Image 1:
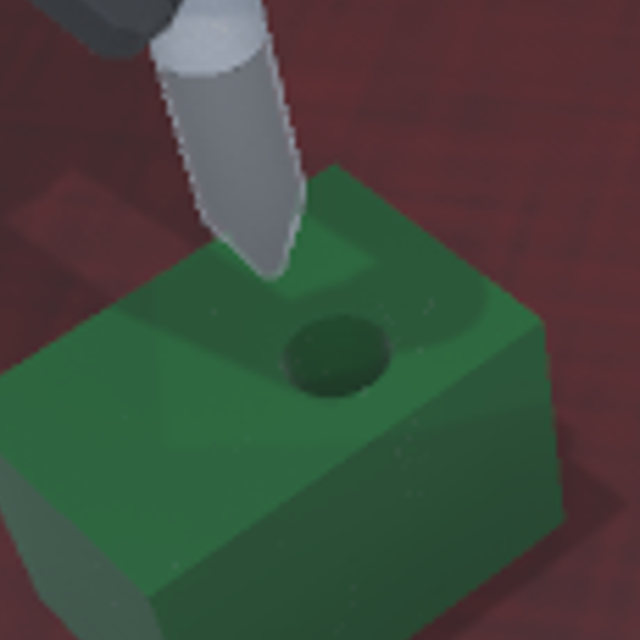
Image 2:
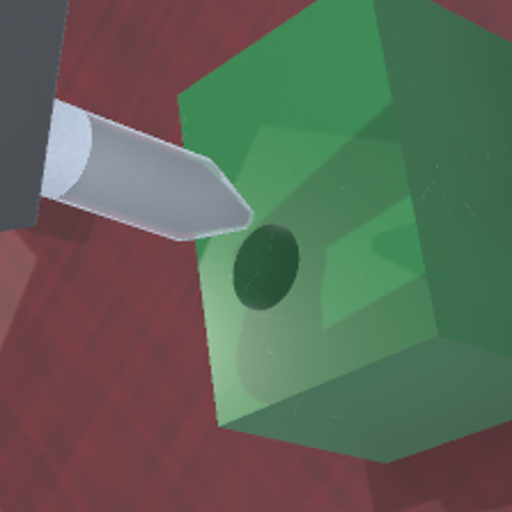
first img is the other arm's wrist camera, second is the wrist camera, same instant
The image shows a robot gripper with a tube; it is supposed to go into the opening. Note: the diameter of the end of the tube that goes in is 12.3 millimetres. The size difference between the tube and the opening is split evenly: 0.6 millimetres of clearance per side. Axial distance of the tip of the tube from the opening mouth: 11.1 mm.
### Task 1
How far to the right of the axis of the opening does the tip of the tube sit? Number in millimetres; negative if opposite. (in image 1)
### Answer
-5.2

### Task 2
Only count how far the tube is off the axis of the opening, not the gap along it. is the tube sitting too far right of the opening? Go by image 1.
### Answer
no

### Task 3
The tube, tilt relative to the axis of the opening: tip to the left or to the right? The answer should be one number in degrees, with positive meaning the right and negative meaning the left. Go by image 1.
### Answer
1

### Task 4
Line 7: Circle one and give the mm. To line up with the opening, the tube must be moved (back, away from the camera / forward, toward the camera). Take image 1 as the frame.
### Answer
Forward, toward the camera, 5.3 mm

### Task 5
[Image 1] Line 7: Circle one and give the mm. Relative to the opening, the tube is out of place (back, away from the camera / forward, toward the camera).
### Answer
Back, away from the camera, 5.3 mm
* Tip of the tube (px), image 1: [271, 269]
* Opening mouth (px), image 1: [336, 356]
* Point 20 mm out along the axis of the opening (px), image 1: [309, 235]
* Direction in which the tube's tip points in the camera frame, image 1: [0.08, 0.57, 0.82]
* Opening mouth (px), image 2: [265, 266]
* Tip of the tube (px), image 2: [246, 218]
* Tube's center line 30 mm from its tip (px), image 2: [86, 161]
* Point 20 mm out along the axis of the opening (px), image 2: [168, 236]
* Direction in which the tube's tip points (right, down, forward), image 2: [0.81, 0.21, 0.55]
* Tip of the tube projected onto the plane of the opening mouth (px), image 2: [298, 236]
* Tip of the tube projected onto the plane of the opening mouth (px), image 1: [287, 334]
